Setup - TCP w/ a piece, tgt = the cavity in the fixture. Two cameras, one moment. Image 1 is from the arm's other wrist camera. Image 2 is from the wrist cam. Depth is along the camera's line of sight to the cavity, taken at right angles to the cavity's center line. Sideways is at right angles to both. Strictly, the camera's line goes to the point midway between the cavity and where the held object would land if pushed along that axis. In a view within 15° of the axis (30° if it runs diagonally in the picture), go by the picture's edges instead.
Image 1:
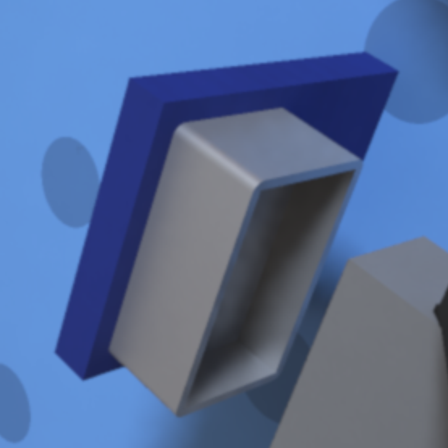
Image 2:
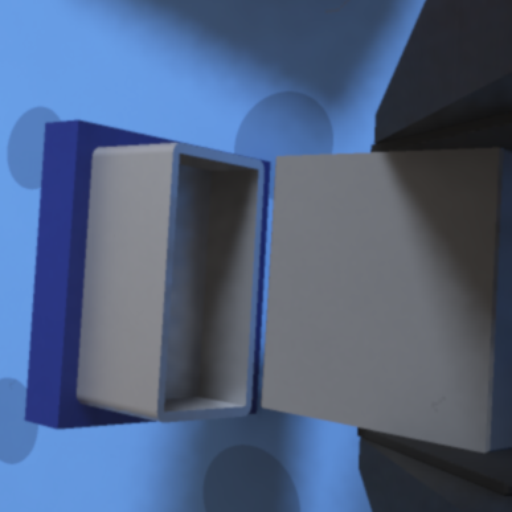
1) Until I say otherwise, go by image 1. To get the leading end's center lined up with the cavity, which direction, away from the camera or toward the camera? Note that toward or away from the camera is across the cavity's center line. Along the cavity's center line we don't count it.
Away
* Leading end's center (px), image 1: x=342, y=347
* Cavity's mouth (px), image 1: x=268, y=290
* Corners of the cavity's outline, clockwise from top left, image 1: x=260, y=190, x=356, y=169, x=275, y=373, x=183, y=409
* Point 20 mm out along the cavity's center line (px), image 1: x=406, y=400
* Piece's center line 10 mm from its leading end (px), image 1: x=415, y=406
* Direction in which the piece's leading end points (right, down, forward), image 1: [-0.64, -0.52, 0.57]
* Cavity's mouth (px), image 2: x=213, y=284
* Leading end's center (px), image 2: x=300, y=283
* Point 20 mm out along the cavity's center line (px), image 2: x=382, y=298
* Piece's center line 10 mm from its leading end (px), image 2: x=393, y=290
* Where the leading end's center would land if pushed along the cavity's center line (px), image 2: x=209, y=276
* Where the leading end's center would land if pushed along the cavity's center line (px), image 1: x=265, y=285
